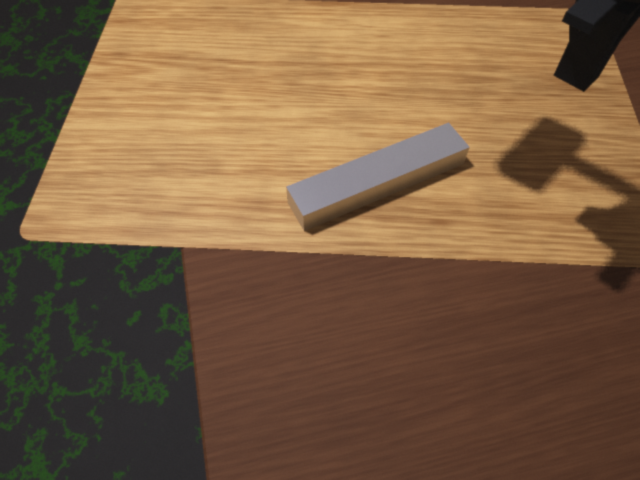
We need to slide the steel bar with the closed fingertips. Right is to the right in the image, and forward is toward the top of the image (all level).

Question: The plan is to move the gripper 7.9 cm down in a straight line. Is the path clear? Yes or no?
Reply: Yes
